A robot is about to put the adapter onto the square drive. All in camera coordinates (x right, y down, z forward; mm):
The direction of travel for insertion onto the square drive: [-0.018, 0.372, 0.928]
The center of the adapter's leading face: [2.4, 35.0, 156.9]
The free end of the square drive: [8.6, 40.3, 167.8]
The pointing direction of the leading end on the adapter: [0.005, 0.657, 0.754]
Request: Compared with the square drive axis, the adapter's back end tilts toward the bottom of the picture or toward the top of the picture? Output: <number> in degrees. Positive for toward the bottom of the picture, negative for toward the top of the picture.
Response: -19.2
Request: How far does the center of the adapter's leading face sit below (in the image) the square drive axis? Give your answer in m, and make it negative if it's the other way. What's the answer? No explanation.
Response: -0.001
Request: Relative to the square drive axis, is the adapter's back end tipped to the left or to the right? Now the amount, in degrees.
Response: Left, 1.3°
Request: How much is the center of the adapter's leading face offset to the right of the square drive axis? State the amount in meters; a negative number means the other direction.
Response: -0.006
